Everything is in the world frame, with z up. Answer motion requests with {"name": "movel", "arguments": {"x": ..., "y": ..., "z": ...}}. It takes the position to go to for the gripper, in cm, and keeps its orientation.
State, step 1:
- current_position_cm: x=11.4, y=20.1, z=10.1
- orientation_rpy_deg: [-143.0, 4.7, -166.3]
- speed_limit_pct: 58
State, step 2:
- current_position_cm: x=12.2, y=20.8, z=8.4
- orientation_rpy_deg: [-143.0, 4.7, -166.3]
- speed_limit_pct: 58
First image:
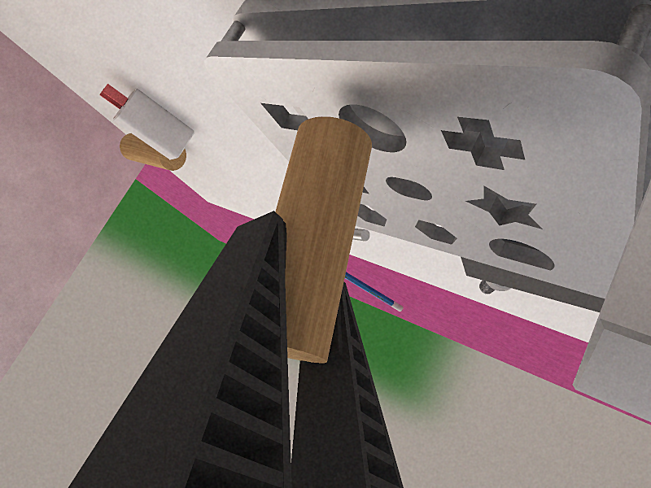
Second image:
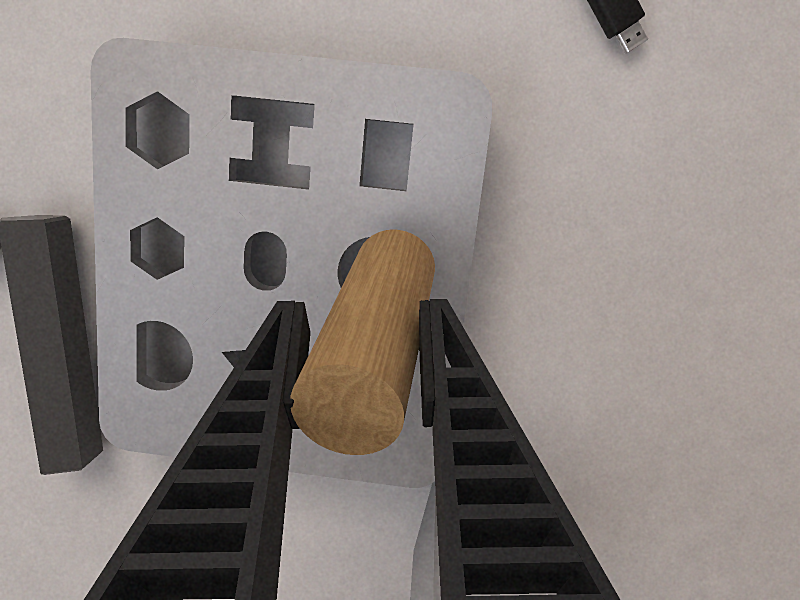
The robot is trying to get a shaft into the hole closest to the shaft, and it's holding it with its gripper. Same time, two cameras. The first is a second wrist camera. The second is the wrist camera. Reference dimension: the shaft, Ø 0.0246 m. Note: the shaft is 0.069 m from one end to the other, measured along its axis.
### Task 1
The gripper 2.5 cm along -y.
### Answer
{"name": "movel", "arguments": {"x": 12.2, "y": 18.3, "z": 8.4}}
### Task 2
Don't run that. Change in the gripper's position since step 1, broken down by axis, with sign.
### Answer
x=0.8, y=0.7, z=-1.7
